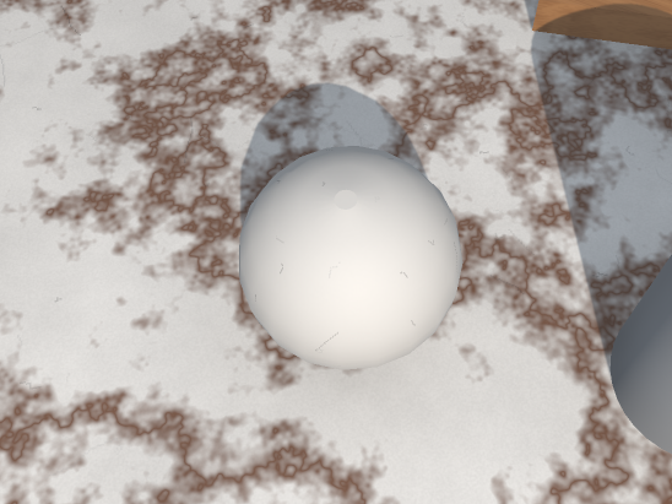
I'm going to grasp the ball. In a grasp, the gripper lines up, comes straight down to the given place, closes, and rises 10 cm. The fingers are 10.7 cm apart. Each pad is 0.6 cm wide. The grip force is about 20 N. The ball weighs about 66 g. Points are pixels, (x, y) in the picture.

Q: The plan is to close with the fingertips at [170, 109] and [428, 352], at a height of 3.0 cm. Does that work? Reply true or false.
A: true
